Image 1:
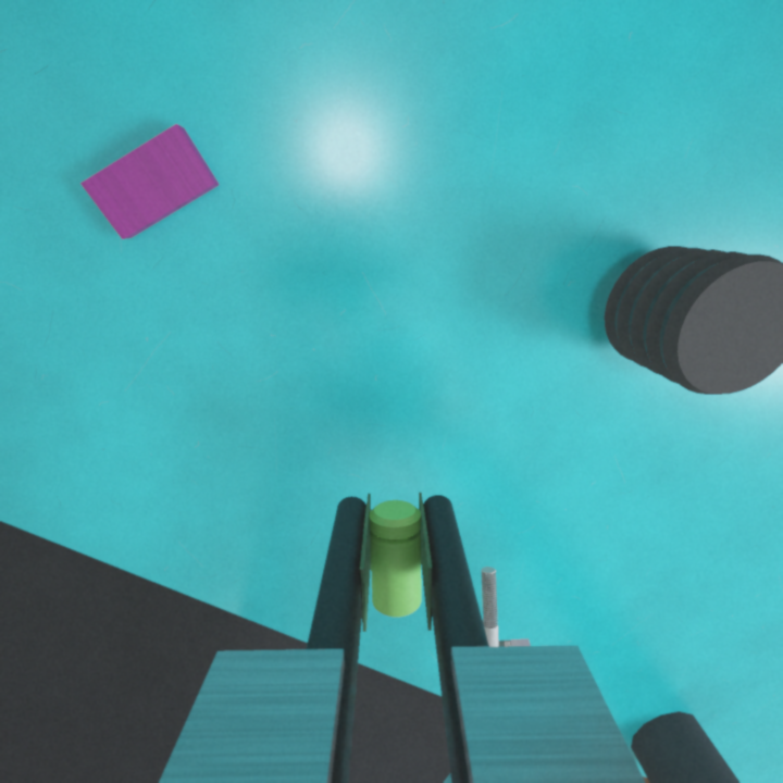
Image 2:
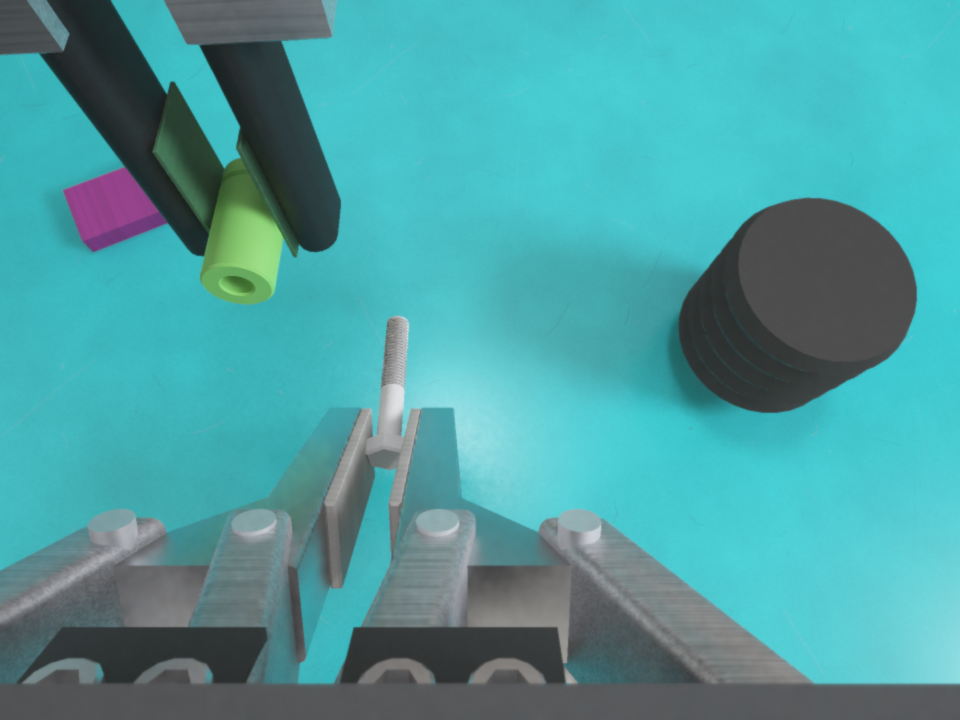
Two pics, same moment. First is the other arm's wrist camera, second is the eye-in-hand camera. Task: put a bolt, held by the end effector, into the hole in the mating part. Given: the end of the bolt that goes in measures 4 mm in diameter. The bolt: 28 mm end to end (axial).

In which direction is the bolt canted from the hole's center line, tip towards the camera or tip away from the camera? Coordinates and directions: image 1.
Away
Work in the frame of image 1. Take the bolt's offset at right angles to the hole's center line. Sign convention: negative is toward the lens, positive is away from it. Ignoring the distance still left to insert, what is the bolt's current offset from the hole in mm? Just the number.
15.2
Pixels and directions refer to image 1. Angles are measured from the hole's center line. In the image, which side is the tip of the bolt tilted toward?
Left
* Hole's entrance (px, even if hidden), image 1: (396, 600)
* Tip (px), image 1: (488, 569)
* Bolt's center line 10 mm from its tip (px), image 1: (489, 606)
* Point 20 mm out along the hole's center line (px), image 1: (397, 670)
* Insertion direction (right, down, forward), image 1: [-0.02, -0.97, -0.22]
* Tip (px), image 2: (397, 322)
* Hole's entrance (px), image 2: (237, 286)
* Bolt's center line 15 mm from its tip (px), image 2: (392, 390)
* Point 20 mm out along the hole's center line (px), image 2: (215, 396)
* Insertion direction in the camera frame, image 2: [0.00, -0.88, 0.48]
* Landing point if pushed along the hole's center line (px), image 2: (398, 320)
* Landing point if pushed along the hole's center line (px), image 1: (488, 567)
